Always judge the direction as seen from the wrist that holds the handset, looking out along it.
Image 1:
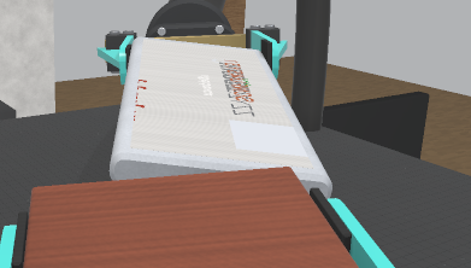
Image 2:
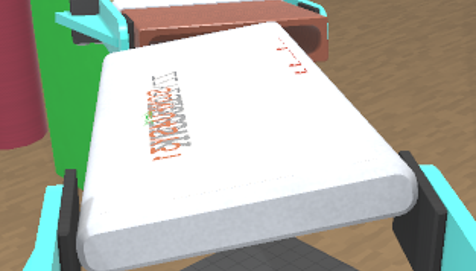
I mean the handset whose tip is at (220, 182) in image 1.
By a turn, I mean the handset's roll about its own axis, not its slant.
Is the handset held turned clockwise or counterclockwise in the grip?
counterclockwise
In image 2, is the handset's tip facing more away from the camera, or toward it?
away
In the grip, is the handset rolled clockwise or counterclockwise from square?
counterclockwise
